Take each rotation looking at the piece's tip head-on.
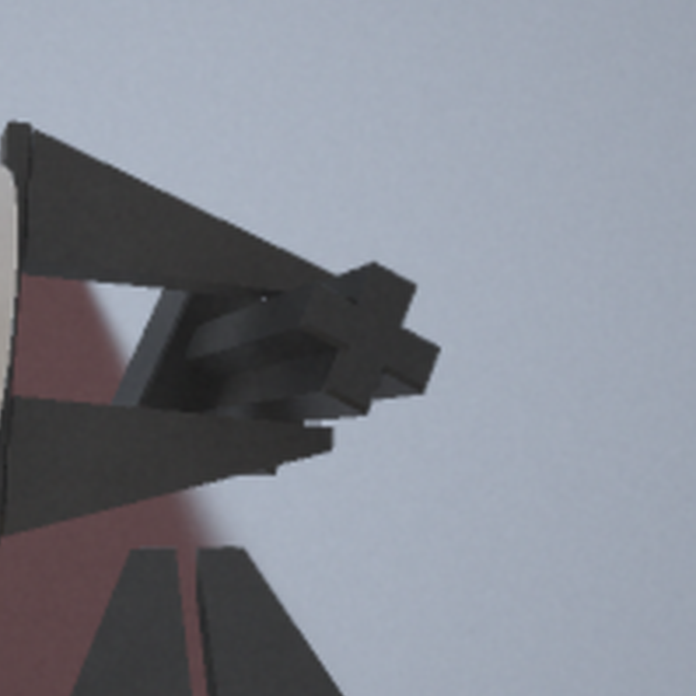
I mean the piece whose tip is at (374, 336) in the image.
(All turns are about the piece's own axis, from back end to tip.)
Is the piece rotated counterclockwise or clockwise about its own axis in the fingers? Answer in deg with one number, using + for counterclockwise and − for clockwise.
-21.3
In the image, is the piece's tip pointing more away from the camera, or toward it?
Toward
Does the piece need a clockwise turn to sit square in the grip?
No
